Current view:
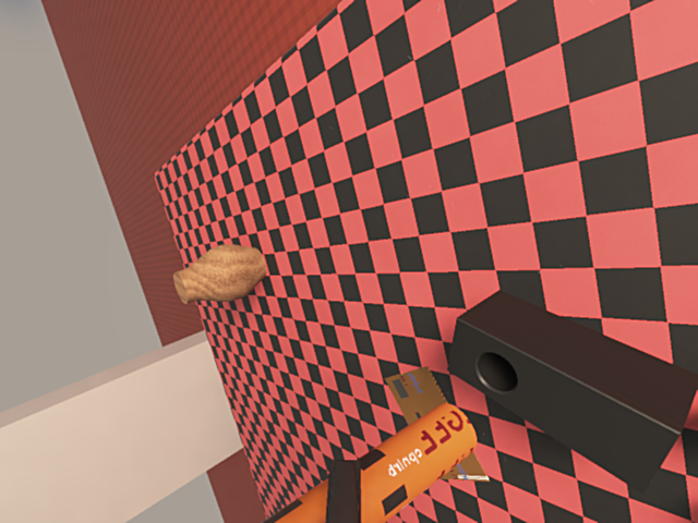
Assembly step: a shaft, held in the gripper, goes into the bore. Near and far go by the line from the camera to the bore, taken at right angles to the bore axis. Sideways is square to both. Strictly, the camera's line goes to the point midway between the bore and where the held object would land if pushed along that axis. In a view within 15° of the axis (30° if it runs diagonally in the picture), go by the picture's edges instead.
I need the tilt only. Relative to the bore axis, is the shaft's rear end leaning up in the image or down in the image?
Up
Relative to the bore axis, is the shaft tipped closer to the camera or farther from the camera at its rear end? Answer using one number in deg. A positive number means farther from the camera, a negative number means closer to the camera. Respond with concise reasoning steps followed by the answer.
If it were straight, the shaft would be seen about 52° from end-on
It's seen about 55° from end-on
Its rear end leans 55 - 52 = 3° farther from the camera, so its tip points closer to the camera
Final answer: 3
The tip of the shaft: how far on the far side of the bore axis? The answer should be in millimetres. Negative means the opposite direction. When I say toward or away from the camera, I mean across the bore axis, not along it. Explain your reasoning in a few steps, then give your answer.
Tip at (455, 428), bore at (495, 373)
Gap along the axis ≈ 44.4 mm
Pushed straight in, it lands at (511, 373)
Its miss has a component of 11.0 px closer to the camera
Scale that way ≈ 1.62 px/mm
Offset = 11.0 / 1.62 = 6.8 mm
Final answer: -6.8
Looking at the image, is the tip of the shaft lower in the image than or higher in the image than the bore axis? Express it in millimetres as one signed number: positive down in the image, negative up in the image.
4.8
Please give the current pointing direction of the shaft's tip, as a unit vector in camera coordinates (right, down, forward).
[0.81, -0.26, 0.53]
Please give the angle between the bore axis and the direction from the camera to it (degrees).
43
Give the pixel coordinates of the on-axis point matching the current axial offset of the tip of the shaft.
(438, 424)
